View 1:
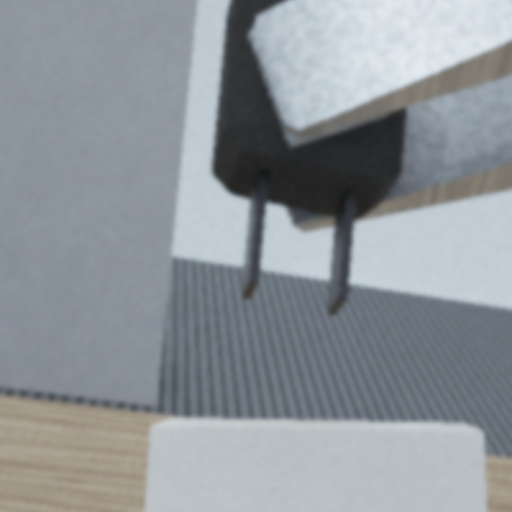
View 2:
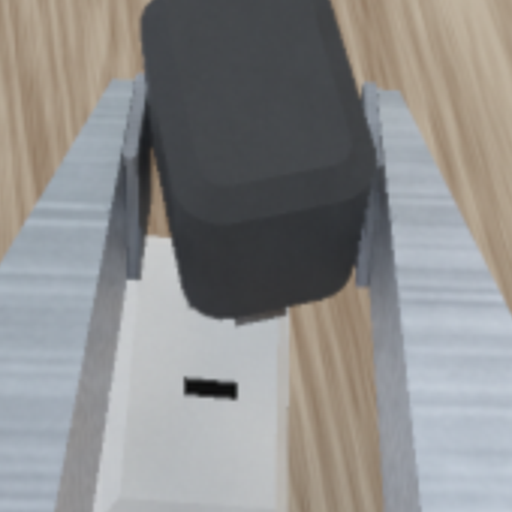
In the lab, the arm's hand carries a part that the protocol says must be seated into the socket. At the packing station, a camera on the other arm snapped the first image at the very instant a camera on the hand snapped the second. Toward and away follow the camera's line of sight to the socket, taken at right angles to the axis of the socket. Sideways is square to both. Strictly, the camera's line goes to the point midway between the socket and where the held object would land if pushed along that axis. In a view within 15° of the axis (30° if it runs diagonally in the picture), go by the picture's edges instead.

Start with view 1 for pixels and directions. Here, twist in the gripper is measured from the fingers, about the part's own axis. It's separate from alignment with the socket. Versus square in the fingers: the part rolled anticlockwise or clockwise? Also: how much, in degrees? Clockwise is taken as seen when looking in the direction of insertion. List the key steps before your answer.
Across its tip, its midline runs from [244, 291] to [342, 309]
Square in the fingers, that would run from [243, 296] to [343, 304]
So it's rolled about 14° anticlockwise
So: 14 degrees anticlockwise
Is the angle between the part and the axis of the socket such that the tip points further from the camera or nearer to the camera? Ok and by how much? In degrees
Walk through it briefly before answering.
Tip at [293, 300]
20 mm back along its center line: [305, 167]
If it were straight, that would be at [296, 182]
The difference has a component of 17.7 px nearer to the camera
At about 4.66 px/mm, that's 17.7 / 4.66 = 3.8 mm
Its tail end leans asin(3.8 / 20) = 11° that way, so its tip points further from the camera
So: 11 degrees further
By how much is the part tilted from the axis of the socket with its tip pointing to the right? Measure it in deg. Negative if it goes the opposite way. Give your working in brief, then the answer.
Tip at [293, 300]
20 mm back along its center line: [305, 167]
If it were straight, that would be at [296, 182]
The difference has a component of 8.7 px to the right
At about 6.89 px/mm, that's 8.7 / 6.89 = 1.3 mm
Its tail end leans asin(1.3 / 20) = 4° that way, so its tip points to the left
So: -4
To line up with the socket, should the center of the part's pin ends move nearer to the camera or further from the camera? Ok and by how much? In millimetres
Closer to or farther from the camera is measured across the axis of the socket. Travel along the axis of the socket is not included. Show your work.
View 1: tip at [293, 300], socket at [290, 457]
View 2: tip at [248, 268], socket at [212, 344]
Let g be the gap along the axis, d the offset away from view 1's camera, and s the offset to the right in view 1
s ≈ 0.0 mm
In view 1 it looks 22.0 mm out along the axis: 0.91 g - 0.42 d = 22.0
In view 2 it looks 0.0 mm across the axis (right is positive): 0.92 d + 0.39 s = 0.0
Solving: g = 24.2 mm, d = 0.0 mm
So: 0.0 mm
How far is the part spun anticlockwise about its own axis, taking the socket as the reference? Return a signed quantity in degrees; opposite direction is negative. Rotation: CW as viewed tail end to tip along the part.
+14
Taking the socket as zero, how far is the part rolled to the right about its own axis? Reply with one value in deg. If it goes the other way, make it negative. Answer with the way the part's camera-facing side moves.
+14
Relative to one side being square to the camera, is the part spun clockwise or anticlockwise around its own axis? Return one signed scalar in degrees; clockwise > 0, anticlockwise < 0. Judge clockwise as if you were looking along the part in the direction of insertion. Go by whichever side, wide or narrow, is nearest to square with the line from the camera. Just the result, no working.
-11
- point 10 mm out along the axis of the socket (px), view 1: [292, 390]
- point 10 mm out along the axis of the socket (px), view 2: [226, 315]
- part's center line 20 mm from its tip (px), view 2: [251, 198]
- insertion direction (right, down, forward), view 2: [-0.25, 0.55, 0.80]
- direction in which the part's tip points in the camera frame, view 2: [-0.06, 0.51, 0.86]
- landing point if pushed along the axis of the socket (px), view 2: [212, 344]
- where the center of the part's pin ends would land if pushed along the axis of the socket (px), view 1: [290, 457]
